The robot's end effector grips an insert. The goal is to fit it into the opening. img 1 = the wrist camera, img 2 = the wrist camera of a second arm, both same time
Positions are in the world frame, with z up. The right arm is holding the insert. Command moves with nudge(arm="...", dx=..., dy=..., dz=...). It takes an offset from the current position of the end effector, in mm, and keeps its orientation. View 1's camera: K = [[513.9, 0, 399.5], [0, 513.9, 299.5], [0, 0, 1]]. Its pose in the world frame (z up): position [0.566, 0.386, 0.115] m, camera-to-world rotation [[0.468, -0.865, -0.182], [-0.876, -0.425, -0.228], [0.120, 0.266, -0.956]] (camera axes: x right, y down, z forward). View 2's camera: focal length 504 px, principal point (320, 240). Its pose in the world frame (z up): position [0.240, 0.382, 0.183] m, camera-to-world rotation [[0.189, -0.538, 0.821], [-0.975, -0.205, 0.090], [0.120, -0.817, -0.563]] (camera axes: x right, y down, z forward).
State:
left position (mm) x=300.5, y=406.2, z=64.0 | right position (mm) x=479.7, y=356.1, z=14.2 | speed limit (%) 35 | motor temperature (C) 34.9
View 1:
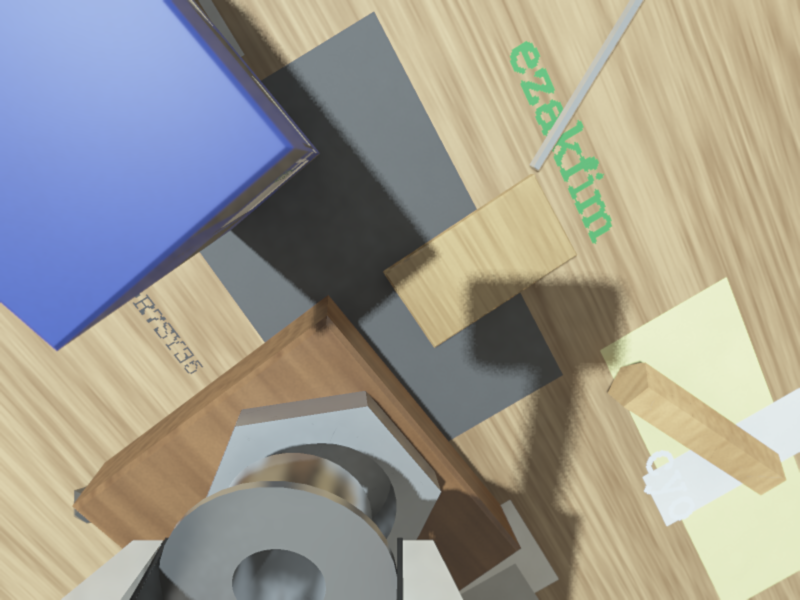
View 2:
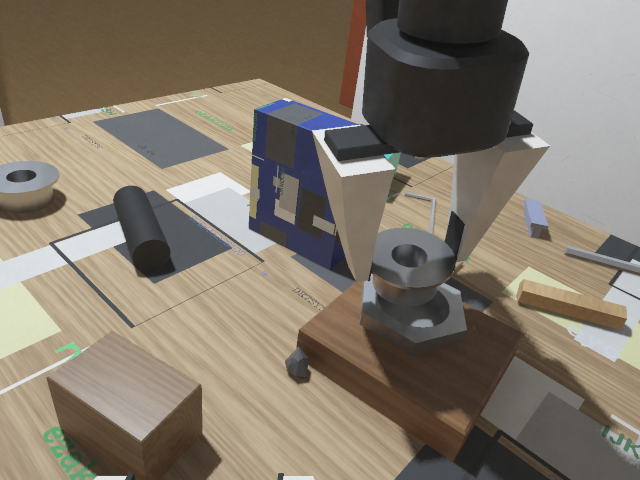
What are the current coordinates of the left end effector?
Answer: x=300.5, y=406.2, z=64.0

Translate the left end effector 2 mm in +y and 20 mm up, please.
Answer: nudge(arm="left", dx=0.0, dy=2.0, dz=20.0)
